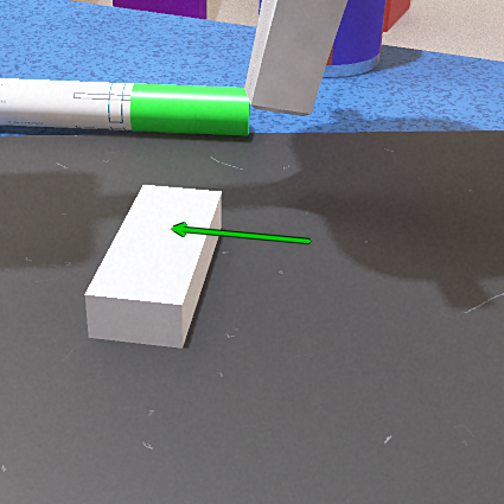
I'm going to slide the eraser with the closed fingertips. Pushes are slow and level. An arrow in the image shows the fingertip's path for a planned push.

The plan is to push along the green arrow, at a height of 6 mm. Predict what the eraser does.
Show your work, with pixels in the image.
The push goes from (309, 241) to (174, 228).
In the image, it goes mostly left.
The center of mass is at (160, 258).
The push's line passes above the center of mass.
Pushing left, above the center of mass, turns it counterclockwise.
Answer: It slides, and turns counterclockwise by about 30° (seen from above).
